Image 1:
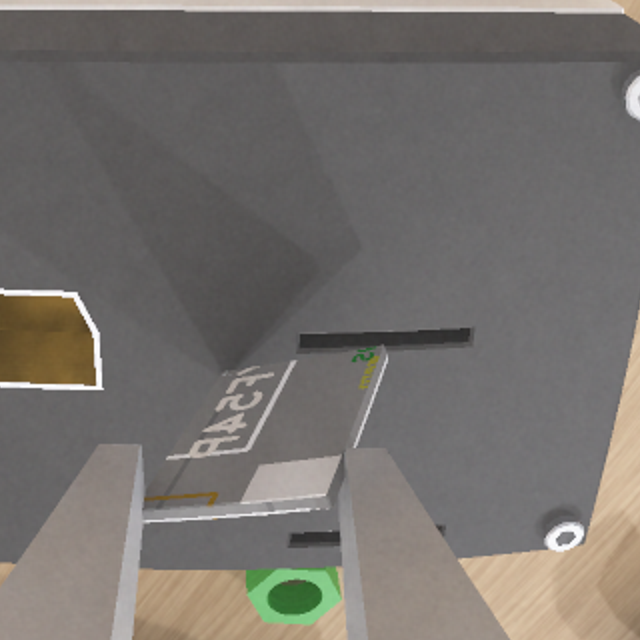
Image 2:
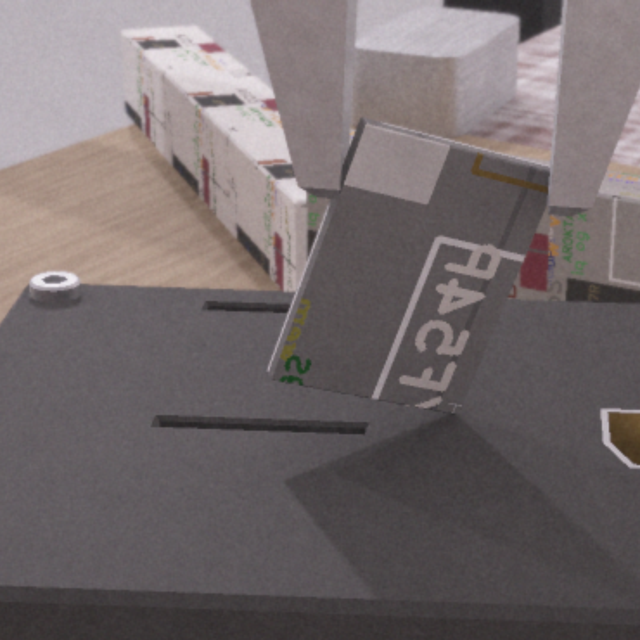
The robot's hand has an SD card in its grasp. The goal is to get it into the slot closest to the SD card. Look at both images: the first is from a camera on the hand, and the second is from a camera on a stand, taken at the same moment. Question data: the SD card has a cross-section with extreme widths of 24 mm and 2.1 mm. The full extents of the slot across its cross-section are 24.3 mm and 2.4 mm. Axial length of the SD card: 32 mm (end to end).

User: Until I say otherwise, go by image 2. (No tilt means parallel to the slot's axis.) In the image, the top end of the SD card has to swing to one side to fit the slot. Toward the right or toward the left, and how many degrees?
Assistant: Toward the left, 19.4°
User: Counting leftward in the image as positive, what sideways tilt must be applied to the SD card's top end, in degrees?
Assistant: 19.4°
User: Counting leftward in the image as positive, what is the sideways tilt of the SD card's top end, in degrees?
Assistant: -19.4°
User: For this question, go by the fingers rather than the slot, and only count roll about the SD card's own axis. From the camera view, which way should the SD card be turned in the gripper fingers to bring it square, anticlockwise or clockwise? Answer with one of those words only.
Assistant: clockwise
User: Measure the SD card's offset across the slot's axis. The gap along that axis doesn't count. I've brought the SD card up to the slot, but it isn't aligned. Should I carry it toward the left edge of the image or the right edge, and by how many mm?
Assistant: The left edge, 12 mm
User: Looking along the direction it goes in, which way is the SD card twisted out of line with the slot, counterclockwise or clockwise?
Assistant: It's twisted 21.5° counterclockwise out of line.
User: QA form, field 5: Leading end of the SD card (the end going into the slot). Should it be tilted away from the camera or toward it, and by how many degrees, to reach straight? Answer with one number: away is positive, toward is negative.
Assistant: -3.1°
